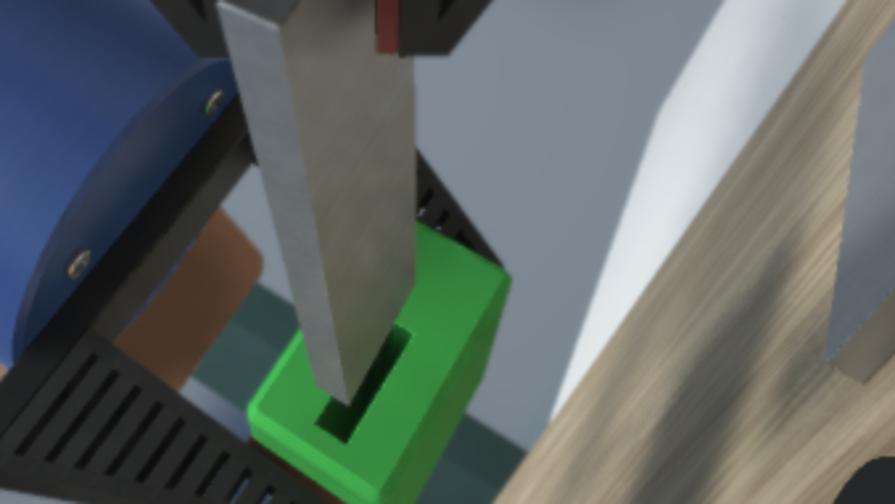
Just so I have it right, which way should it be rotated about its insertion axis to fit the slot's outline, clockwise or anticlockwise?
Clockwise
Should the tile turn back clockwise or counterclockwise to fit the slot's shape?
clockwise
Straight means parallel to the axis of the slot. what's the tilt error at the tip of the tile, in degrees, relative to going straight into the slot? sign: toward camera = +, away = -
-2°
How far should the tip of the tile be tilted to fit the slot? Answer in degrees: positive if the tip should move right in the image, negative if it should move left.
-3°
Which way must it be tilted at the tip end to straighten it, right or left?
left
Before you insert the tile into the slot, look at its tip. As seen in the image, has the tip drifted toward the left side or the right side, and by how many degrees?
The right side, 3 degrees
